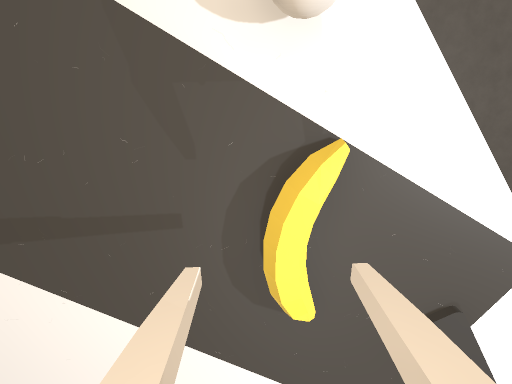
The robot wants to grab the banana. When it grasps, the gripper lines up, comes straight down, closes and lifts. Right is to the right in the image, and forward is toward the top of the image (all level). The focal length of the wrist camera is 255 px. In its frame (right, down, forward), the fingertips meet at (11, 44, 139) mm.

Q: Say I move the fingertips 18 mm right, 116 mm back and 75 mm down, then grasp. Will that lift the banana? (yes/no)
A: no

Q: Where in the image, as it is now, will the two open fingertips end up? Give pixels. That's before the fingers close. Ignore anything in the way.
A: (242, 326) and (327, 324)

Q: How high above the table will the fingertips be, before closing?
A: 6 mm

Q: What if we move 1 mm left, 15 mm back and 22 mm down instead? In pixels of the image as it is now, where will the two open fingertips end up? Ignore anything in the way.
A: (207, 273) and (334, 270)

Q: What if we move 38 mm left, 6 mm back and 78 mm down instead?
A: (174, 222) and (271, 219)
